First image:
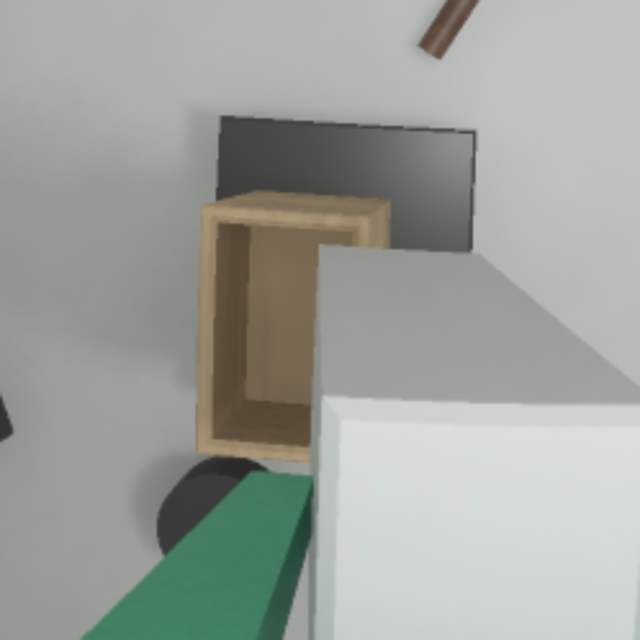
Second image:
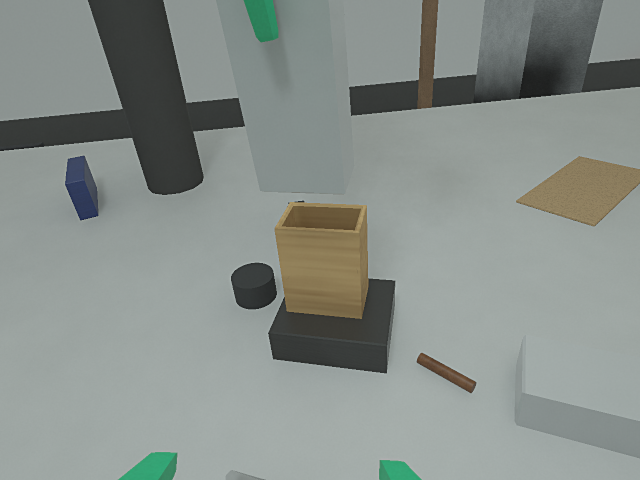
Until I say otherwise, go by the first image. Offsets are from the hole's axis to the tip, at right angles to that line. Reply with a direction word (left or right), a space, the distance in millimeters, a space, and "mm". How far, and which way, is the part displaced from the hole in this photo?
right 20.1 mm
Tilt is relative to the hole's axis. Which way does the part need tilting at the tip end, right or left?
Right
